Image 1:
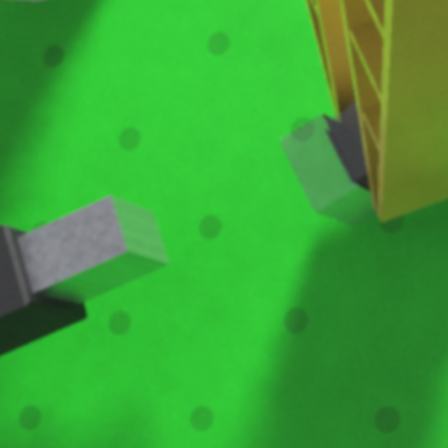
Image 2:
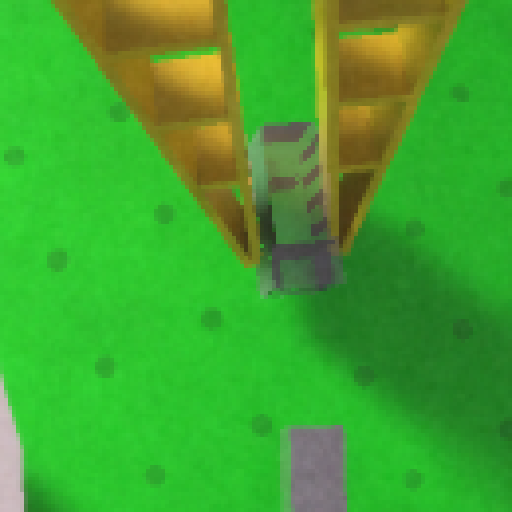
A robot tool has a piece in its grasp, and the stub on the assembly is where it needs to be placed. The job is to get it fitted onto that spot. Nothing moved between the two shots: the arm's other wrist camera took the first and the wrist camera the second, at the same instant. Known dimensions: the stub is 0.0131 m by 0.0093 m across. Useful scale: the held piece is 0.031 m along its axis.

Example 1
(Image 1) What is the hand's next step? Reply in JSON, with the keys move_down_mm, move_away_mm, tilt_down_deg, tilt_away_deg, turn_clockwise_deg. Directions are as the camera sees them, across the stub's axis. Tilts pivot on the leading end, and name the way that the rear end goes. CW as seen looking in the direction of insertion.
{"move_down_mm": -4.7, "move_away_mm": -9.8, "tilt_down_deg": 7, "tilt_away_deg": 0, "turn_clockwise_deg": 2}
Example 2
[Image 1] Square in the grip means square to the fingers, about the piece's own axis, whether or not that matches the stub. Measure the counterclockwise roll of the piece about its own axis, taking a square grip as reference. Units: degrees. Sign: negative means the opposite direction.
11
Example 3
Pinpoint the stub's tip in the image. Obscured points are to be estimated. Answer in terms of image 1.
(141, 230)
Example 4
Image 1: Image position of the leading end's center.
(317, 185)
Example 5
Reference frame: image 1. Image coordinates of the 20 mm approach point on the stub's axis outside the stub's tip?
(254, 180)
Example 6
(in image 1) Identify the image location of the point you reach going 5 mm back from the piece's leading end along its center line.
(343, 169)
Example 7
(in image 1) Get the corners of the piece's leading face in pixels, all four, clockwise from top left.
(277, 139), (320, 159), (355, 228), (314, 213)
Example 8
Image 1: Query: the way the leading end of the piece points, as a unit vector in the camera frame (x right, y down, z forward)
[-0.85, 0.49, 0.20]
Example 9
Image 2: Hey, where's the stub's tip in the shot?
(310, 427)
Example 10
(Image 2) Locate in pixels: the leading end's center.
(301, 291)
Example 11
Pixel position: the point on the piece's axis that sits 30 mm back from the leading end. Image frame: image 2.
(280, 138)
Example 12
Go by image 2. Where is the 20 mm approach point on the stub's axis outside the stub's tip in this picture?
(306, 315)
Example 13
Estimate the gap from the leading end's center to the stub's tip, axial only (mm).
26.2 mm
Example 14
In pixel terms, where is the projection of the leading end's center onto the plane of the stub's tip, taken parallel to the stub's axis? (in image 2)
(304, 428)
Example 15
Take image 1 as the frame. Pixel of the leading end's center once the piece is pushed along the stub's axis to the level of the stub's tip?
(175, 247)
